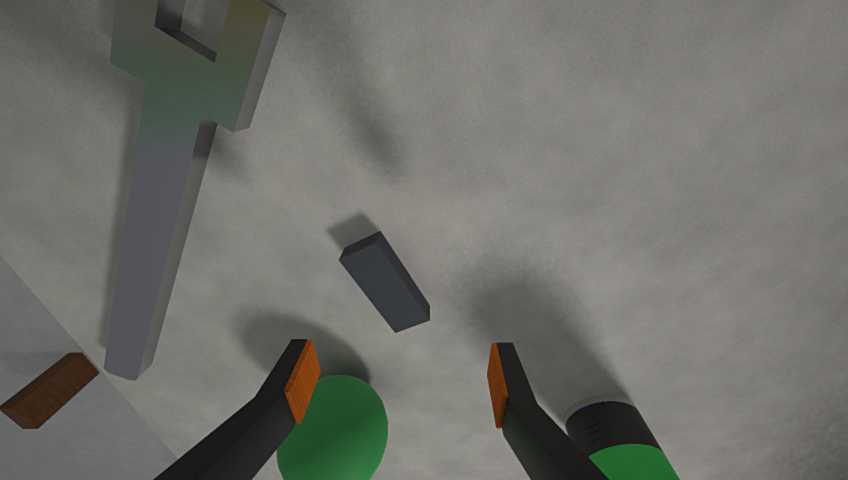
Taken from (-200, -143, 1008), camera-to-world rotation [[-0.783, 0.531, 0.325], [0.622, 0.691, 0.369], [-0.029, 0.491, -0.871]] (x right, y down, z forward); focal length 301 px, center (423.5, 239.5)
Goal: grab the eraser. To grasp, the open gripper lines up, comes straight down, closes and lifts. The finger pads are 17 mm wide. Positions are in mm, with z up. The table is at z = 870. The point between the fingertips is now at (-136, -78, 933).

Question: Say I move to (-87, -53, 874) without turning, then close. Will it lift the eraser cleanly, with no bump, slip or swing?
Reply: No.

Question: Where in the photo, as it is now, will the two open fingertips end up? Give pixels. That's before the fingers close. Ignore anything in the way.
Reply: (327, 330) and (429, 332)

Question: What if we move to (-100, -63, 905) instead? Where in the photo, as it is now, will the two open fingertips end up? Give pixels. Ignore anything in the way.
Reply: (311, 353) and (435, 356)

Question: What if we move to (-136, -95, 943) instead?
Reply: (266, 351) and (466, 354)
